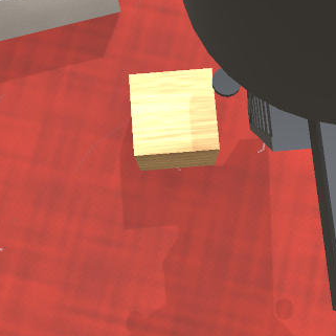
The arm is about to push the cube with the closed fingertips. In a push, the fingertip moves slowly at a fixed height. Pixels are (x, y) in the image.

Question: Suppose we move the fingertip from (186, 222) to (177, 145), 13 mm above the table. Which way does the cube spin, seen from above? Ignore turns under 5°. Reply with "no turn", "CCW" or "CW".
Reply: no turn
